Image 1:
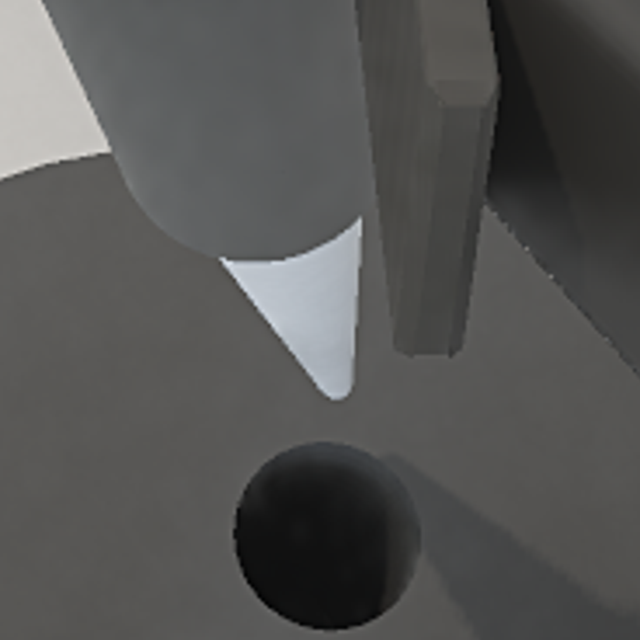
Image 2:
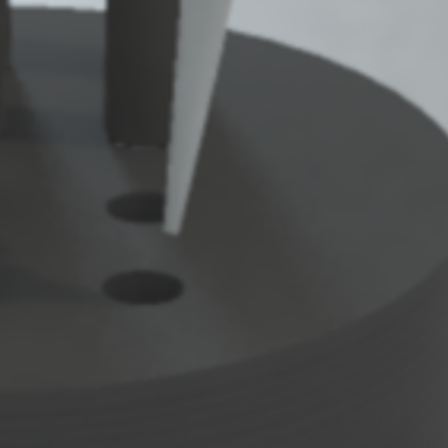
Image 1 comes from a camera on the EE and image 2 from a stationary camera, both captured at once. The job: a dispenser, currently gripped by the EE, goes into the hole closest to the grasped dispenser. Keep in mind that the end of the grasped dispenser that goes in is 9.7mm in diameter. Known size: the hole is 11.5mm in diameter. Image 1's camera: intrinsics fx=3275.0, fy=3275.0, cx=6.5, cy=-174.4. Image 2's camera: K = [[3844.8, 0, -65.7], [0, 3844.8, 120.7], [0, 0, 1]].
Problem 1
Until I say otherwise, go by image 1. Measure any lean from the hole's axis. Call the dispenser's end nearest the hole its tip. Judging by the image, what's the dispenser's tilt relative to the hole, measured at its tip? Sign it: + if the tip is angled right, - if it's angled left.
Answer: 9°
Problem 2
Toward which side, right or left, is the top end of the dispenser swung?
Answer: left
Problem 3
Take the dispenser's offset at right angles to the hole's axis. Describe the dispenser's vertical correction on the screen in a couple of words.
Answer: Move it down
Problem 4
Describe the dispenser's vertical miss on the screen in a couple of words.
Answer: Too far up
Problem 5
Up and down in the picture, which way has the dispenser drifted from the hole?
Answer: Up
